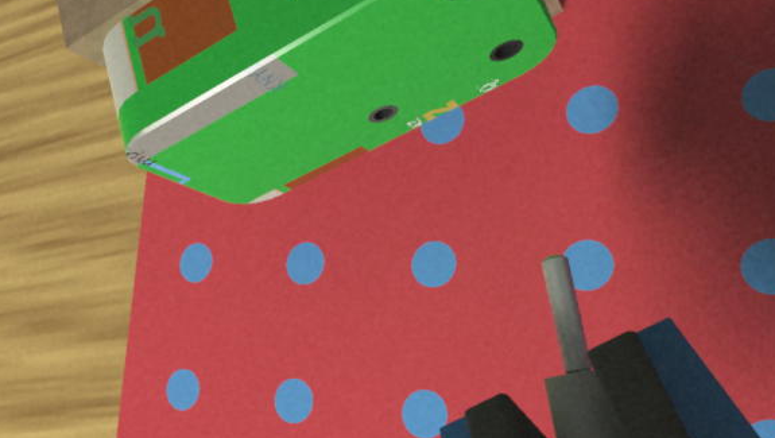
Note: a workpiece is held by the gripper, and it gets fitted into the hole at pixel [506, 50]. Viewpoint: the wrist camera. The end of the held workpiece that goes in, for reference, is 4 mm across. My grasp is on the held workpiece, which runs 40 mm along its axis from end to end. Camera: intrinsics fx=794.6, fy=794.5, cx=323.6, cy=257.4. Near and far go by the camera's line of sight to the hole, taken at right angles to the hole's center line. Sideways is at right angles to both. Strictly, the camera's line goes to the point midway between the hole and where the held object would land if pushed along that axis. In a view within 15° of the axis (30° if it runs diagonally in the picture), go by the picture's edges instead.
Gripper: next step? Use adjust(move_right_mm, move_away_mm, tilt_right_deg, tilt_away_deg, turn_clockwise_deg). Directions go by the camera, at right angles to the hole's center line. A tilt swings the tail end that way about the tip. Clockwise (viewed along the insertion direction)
adjust(5.2, 9.2, 9, -1, 0)
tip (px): (553, 257)
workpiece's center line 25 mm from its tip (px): (589, 421)
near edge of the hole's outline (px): (504, 45)
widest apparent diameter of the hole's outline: 26 px
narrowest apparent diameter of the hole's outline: 11 px
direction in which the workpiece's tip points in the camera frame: [-0.14, -0.96, 0.25]
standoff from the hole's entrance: 40.3 mm
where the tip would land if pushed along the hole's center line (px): (468, 39)
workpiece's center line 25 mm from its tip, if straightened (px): (616, 415)
